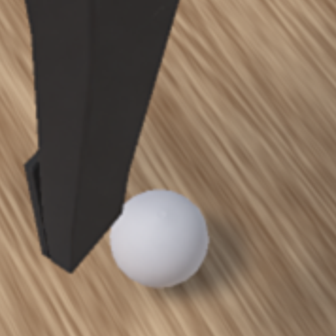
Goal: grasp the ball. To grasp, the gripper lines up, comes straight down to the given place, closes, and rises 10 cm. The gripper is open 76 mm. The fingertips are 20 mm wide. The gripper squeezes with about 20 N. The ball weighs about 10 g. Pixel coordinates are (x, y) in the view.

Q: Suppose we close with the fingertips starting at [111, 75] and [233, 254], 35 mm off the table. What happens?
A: The fingers miss it, and close on air.
